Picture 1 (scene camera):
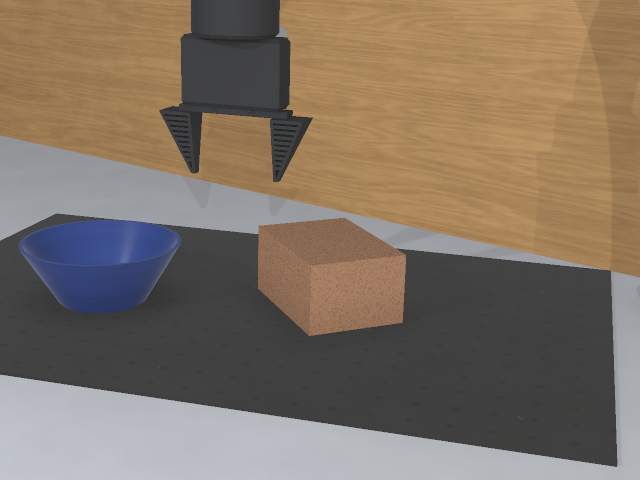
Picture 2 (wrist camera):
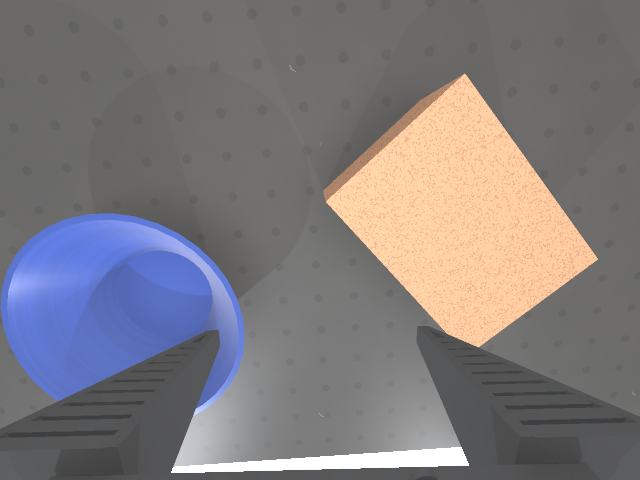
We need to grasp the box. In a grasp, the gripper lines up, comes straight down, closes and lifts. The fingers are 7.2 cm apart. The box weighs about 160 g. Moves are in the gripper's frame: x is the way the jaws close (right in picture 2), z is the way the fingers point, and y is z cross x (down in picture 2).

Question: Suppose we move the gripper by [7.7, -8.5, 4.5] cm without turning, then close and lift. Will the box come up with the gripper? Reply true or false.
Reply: false

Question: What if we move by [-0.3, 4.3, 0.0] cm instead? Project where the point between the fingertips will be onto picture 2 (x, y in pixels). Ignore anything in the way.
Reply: [312, 432]

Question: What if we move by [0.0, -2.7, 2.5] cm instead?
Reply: [316, 245]

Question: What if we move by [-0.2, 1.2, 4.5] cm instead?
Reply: [314, 308]

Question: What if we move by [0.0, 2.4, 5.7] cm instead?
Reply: [318, 317]

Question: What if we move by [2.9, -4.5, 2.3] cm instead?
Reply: [389, 203]

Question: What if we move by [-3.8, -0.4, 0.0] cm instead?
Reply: [213, 329]

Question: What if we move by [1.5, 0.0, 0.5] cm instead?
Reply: [358, 327]

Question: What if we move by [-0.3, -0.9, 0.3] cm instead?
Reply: [309, 309]
